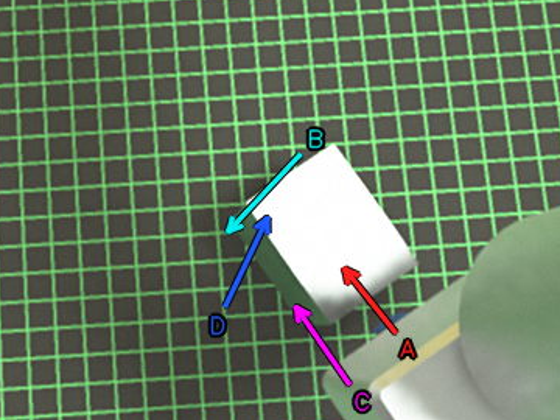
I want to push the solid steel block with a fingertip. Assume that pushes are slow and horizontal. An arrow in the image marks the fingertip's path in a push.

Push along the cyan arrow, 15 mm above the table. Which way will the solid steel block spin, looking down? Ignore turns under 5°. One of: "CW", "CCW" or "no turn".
CCW
